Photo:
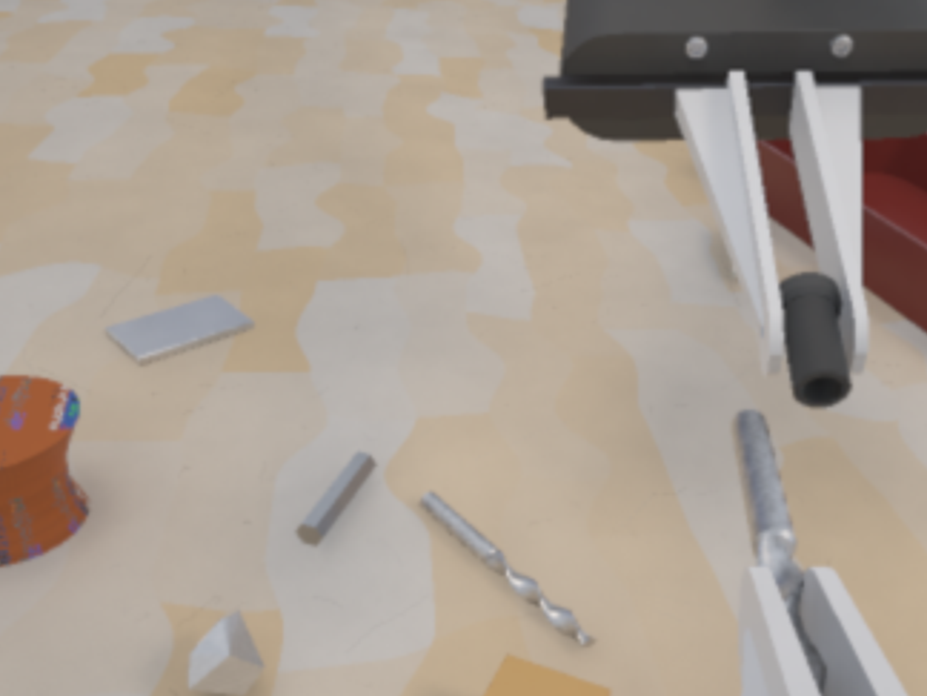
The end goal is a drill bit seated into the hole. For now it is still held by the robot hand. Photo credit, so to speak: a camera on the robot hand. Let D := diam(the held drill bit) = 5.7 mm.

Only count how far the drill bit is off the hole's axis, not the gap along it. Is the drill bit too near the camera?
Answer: Yes
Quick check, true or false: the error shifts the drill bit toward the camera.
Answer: True
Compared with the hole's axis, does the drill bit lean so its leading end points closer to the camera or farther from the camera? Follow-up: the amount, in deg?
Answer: Farther, 21°
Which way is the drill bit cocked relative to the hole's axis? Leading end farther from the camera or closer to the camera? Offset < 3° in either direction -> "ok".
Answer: Farther
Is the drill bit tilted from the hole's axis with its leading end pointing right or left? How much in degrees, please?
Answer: Left, 4°
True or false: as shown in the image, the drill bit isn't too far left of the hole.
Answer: False
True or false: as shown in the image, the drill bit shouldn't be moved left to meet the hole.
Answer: True
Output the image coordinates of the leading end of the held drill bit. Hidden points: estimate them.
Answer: [748, 423]
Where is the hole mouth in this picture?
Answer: [822, 390]
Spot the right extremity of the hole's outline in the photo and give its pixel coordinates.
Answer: [842, 387]
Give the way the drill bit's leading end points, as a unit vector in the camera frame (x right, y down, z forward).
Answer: [0.00, -0.43, 0.90]
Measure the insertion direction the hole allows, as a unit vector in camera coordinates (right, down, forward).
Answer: [-0.01, -0.73, 0.69]
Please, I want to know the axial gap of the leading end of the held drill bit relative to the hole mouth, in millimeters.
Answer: 12 mm
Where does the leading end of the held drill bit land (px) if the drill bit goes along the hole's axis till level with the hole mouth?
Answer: [741, 364]
